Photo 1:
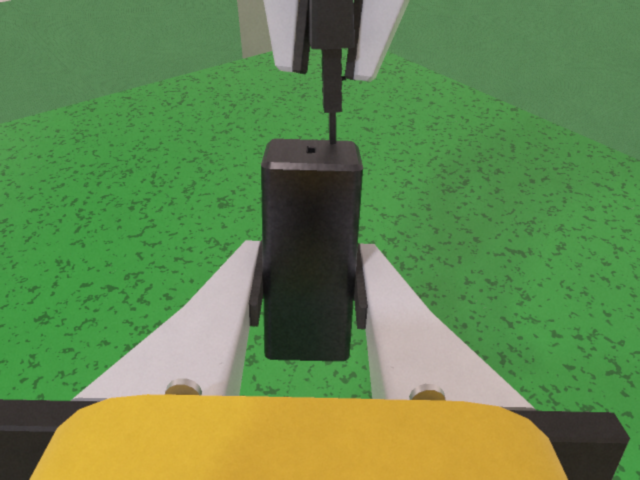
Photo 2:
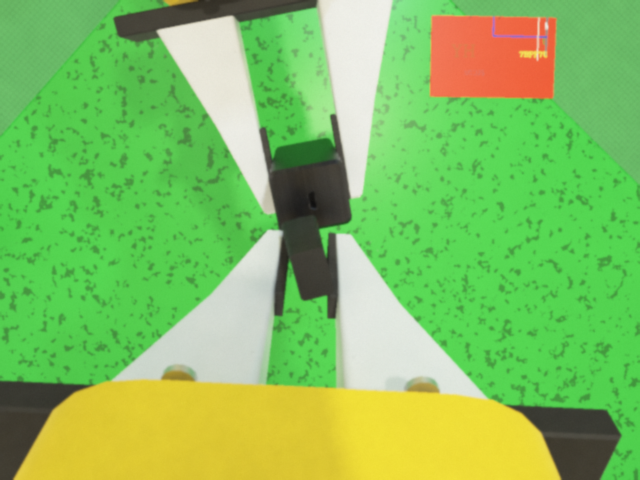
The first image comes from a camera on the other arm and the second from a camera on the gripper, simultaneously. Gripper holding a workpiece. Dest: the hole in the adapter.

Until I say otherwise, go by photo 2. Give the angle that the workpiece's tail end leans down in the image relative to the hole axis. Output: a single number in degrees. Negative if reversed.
-3

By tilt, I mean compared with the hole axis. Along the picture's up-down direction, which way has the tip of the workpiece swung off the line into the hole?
Downward

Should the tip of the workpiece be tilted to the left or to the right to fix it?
The tip should be tilted to the right.

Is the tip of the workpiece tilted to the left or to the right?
The tip is tilted to the left.

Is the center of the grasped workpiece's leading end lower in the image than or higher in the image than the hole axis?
lower

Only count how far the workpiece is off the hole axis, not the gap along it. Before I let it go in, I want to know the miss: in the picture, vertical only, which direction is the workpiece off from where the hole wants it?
Down
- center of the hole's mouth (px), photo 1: (311, 149)
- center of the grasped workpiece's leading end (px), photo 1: (332, 141)
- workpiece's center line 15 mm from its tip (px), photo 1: (331, 76)
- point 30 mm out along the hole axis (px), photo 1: (315, 4)
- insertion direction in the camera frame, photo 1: [-0.03, 0.89, 0.45]
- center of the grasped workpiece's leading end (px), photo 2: (299, 224)
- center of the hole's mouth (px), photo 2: (312, 200)
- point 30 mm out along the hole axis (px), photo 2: (316, 230)
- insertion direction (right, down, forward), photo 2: [-0.04, -0.30, 0.95]
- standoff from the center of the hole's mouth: 0 mm
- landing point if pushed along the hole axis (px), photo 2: (299, 224)
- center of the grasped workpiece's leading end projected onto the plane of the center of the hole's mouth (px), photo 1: (332, 142)

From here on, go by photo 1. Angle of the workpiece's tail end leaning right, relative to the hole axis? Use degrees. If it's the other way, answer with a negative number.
-3

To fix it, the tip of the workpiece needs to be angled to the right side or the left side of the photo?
It needs to be angled to the left side.
